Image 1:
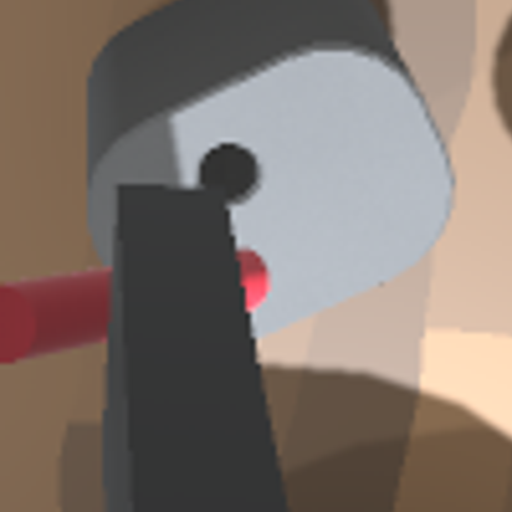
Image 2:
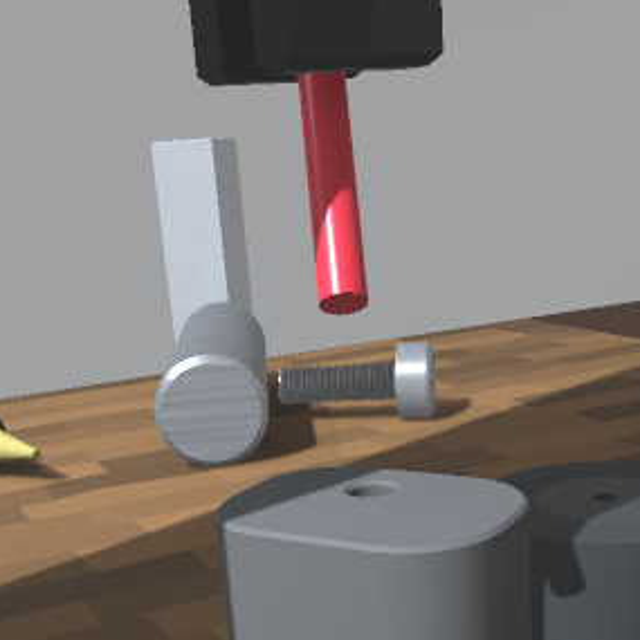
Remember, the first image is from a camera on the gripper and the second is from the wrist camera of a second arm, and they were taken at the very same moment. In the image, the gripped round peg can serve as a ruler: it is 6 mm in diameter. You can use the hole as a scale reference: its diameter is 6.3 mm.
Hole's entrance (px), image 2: (371, 488)
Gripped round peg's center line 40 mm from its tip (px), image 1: (22, 320)
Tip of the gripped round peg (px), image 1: (240, 279)
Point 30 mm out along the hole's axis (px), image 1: (252, 286)
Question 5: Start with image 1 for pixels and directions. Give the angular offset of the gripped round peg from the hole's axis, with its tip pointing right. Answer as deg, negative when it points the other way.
24
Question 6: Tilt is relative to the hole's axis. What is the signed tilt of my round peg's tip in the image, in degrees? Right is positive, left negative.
24°
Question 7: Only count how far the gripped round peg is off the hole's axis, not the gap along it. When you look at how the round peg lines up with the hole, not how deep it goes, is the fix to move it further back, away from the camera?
No
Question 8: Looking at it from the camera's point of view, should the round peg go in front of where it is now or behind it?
front
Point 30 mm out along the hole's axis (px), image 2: (356, 245)
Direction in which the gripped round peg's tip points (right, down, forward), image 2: [0.09, 0.97, -0.22]
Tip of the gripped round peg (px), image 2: (343, 303)
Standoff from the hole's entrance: 23.5 mm
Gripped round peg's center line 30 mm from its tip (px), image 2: (322, 84)
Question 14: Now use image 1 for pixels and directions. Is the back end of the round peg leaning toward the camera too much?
Yes
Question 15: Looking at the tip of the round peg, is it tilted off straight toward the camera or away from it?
Away
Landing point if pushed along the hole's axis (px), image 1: (223, 191)
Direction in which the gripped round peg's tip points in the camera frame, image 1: [0.49, -0.07, 0.87]
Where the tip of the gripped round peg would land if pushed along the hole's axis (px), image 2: (356, 491)
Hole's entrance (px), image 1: (228, 173)
